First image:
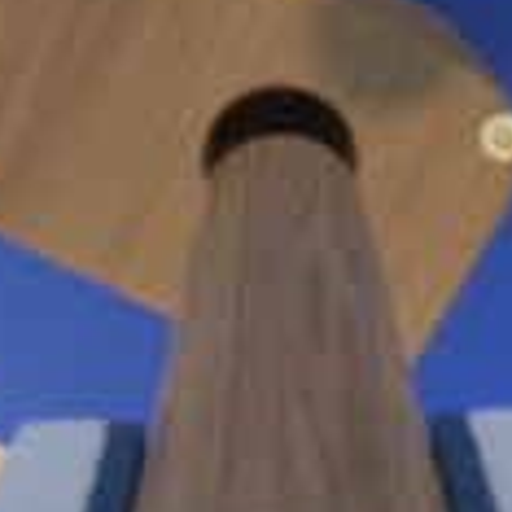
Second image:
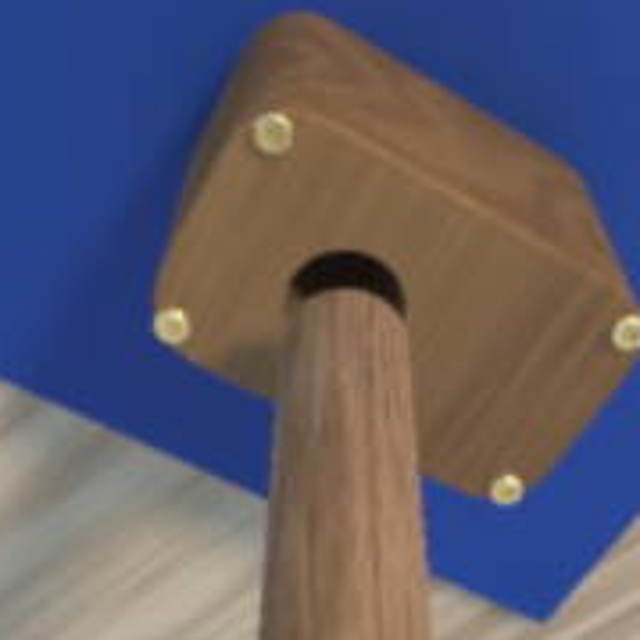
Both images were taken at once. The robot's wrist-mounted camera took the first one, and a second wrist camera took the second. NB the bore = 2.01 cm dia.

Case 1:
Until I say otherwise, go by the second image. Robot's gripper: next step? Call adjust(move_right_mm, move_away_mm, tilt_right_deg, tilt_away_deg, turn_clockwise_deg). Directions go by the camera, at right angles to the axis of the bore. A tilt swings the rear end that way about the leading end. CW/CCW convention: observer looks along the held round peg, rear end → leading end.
adjust(0.0, 2.1, 0, -2, 0)

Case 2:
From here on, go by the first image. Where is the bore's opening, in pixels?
[279, 163]

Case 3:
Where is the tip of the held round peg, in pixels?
[281, 217]

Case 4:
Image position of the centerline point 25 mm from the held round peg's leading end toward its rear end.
[282, 275]

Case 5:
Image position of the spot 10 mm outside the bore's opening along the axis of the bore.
[280, 182]

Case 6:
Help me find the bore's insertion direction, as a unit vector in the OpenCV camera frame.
[-0.01, -0.31, 0.95]

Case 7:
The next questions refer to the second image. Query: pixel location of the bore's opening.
[344, 307]

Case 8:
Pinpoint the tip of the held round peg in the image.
[344, 347]

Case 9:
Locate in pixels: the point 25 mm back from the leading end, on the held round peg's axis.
[344, 440]

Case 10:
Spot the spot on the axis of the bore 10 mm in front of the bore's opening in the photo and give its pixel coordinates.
[344, 335]

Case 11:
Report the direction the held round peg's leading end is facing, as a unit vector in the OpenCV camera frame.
[-0.01, -0.64, 0.77]

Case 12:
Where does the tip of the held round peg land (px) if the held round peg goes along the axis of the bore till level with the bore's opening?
[344, 295]

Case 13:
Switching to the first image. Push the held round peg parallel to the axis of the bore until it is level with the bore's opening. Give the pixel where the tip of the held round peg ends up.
[280, 179]
